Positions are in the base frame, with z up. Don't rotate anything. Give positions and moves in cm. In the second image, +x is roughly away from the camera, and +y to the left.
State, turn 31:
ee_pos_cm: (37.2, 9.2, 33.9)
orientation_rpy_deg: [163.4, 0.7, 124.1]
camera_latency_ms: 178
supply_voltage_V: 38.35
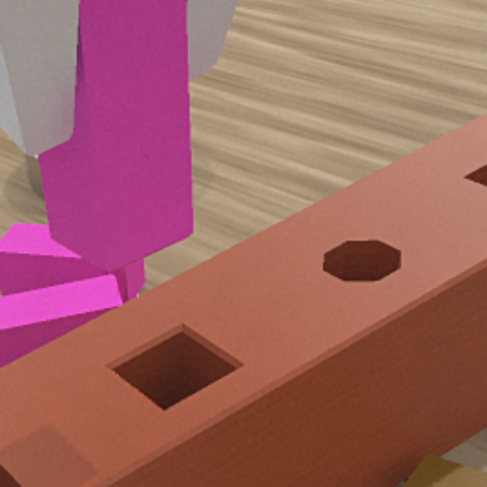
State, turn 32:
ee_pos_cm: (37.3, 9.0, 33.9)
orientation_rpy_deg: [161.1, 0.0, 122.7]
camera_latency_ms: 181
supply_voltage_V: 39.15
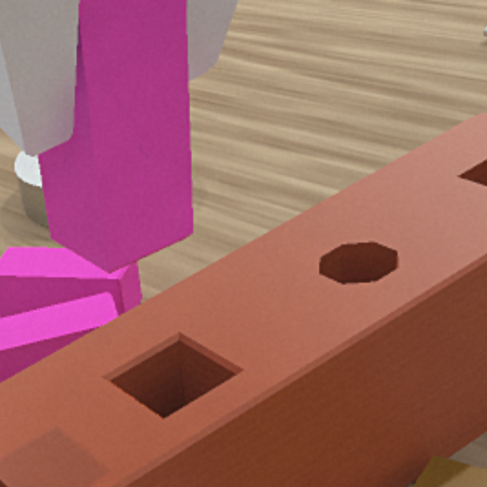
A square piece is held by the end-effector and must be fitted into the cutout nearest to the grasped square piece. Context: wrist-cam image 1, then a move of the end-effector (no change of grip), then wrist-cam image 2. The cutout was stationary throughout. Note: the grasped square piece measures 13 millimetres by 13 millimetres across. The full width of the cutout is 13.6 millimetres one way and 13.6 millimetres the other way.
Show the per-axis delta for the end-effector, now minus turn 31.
(0.1, -0.2, 0.0)

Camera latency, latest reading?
181 ms

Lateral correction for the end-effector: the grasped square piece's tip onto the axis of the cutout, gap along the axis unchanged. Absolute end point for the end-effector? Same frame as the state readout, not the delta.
(37.6, 8.6, 33.9)
